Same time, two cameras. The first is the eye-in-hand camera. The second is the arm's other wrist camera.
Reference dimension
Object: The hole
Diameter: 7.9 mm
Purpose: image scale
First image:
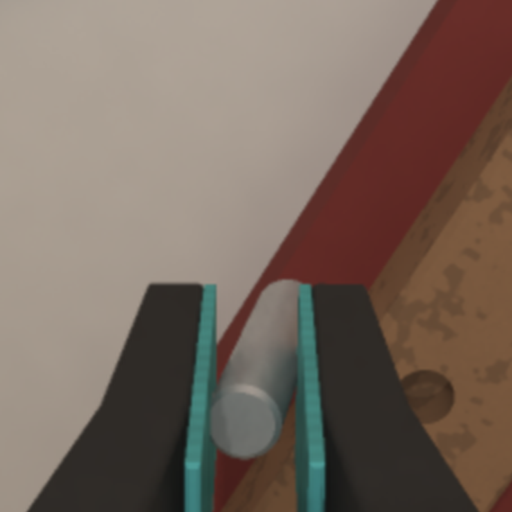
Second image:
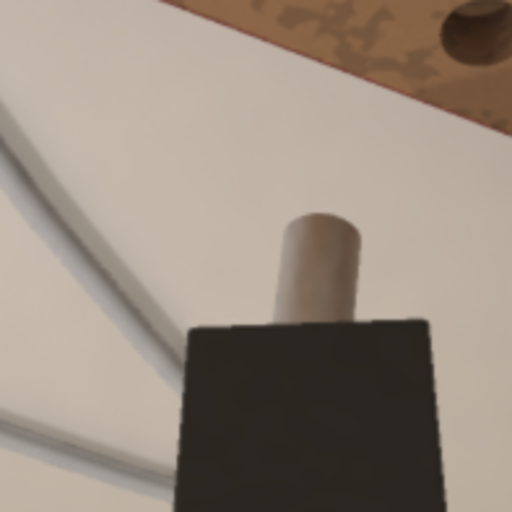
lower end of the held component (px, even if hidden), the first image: (288, 308)
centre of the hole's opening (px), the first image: (424, 397)
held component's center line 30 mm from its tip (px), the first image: (250, 402)
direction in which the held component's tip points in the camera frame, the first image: [0.08, -0.21, 0.98]
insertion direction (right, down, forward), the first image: [-0.01, -0.30, 0.95]
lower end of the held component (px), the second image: (322, 233)
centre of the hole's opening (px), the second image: (483, 33)
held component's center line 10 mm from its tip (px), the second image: (313, 317)
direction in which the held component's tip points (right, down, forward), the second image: [0.12, -0.79, 0.60]
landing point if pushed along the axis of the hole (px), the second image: (322, 178)
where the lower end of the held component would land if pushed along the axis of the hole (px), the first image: (291, 283)
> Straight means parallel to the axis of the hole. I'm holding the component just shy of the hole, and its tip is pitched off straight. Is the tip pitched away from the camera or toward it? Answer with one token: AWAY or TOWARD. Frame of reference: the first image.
AWAY
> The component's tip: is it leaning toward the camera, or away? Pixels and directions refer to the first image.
away
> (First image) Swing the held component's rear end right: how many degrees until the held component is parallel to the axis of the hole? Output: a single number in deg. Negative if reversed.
5
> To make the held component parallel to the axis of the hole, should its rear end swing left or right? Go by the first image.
right
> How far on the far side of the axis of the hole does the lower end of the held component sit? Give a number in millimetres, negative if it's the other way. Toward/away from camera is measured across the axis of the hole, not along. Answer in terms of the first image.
-16
